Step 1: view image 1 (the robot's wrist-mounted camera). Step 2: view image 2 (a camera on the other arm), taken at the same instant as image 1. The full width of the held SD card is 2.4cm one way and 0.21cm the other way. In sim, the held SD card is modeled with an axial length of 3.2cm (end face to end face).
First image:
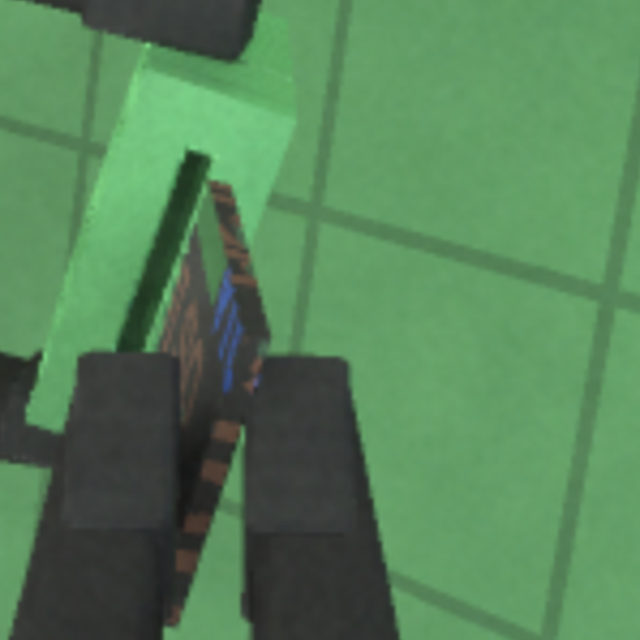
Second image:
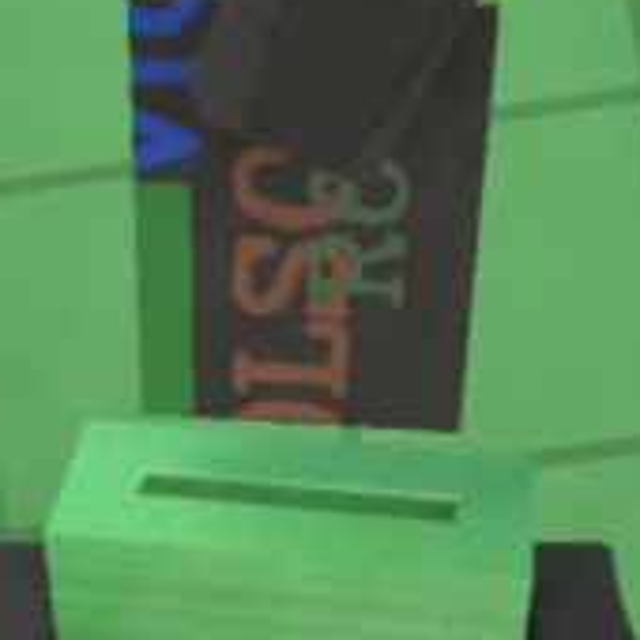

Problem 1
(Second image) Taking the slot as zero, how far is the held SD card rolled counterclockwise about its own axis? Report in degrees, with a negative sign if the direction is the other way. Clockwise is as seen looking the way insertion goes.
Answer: 3

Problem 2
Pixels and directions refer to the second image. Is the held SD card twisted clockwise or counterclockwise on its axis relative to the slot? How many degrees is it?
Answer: 3° counterclockwise

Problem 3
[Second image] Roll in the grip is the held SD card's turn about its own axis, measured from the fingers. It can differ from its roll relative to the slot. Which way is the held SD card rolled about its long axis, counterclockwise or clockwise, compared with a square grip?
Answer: Clockwise

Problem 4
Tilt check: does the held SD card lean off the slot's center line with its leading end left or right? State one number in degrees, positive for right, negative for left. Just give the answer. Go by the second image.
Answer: -1

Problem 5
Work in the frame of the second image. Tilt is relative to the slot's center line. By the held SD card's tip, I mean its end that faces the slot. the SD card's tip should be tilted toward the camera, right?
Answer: no

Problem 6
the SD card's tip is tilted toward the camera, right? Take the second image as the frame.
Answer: yes

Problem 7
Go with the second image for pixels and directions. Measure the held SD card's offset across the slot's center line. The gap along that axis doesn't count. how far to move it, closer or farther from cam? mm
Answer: closer, 2.6 mm

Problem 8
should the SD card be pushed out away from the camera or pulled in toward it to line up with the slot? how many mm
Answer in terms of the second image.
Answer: pulled in toward the camera, 2.6 mm
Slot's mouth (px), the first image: (156, 275)
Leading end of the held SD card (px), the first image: (181, 305)
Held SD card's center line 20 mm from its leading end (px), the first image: (197, 409)
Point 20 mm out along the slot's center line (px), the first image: (144, 364)
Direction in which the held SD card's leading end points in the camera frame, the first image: [-0.08, -0.35, 0.94]
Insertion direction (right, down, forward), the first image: [0.02, -0.31, 0.95]
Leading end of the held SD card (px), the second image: (301, 418)
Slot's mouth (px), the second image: (297, 494)
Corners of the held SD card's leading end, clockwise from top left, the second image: (146, 401), (459, 420), (460, 434), (141, 416)
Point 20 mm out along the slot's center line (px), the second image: (300, 271)
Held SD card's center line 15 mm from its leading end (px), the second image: (306, 237)
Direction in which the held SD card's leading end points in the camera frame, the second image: [-0.03, 0.85, 0.52]
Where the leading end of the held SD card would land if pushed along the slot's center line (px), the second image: (300, 472)
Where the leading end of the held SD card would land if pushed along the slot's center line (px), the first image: (183, 283)
